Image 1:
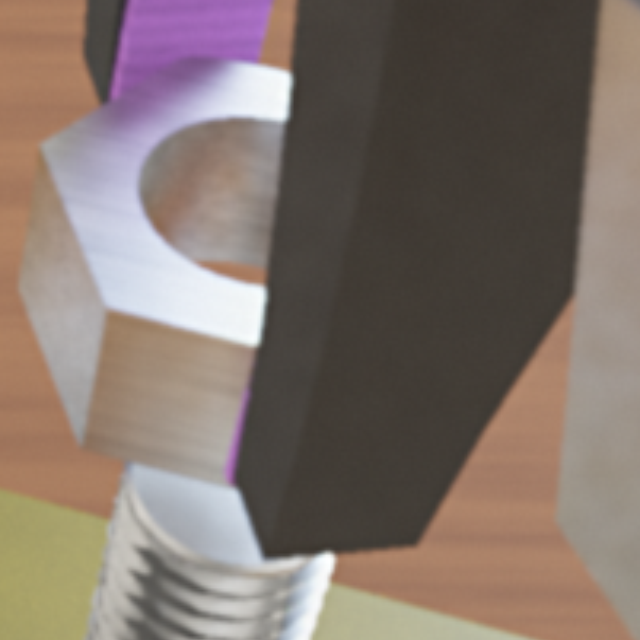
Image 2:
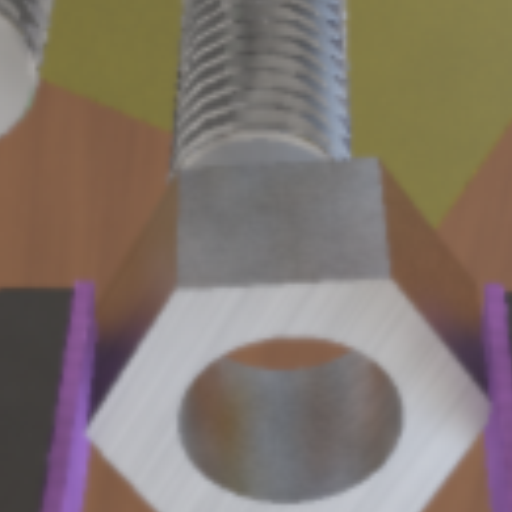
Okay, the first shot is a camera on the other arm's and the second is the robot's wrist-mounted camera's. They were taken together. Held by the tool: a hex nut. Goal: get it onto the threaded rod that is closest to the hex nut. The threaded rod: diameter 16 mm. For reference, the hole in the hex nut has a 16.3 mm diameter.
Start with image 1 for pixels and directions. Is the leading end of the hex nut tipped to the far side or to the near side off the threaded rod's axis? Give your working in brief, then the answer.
If it were straight, the hex nut would be seen about 43° from end-on
It's seen about 45° from end-on
Its rear end leans 45 - 43 = 2° to the far side, so its leading end points to the near side
=> Near side

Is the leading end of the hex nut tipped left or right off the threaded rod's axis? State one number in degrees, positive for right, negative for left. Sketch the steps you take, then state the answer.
Leading end at (230, 346)
10 mm back along its center line: (255, 239)
If it were straight, that would be at (256, 243)
The difference has a component of 2.0 px left
At about 15.75 px/mm, that's 2.0 / 15.75 = 0.1 mm
Its rear end leans asin(0.1 / 10) = 1° that way, so its leading end points right
=> 1

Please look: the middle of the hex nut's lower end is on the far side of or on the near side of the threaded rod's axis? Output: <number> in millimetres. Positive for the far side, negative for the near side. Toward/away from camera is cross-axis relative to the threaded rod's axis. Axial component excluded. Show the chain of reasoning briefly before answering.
Image 1: leading end at (230, 346), threaded rod at (235, 481)
Image 2: leading end at (285, 291), threaded rod at (259, 208)
Let g be the gap along the axis, d the offset away from image 1's camera, and s the offset to the right in image 1
s ≈ -2.6 mm
In image 1 it looks 8.7 mm out along the axis: 0.65 g + 0.76 d + 0.01 s = 8.7
In image 2 it looks 2.2 mm across the axis (right is positive): 0.9 d - 0.44 s = 2.2
Solving: g = 12.1 mm, d = 1.2 mm
=> 1.2

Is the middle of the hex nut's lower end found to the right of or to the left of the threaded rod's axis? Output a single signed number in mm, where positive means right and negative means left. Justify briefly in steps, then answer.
Leading end at (230, 346), threaded rod at (235, 481)
Gap along the axis ≈ 12.0 mm
Pushed straight on, it lands at (202, 459)
Its miss has a component of 37.6 px left
Scale that way ≈ 14.54 px/mm
Offset = 37.6 / 14.54 = 2.6 mm
=> -2.6
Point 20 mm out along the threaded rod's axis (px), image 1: (287, 286)
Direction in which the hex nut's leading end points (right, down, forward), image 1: [-0.03, 0.74, 0.68]
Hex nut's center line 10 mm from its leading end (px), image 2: (289, 385)
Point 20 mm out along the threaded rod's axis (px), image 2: (256, 383)
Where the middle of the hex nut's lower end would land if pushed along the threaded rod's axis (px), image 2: (286, 191)

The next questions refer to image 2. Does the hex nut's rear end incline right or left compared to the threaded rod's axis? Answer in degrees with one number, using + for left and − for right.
-2

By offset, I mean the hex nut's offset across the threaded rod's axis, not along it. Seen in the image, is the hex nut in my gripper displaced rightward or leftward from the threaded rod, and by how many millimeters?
Rightward, 2.2 mm
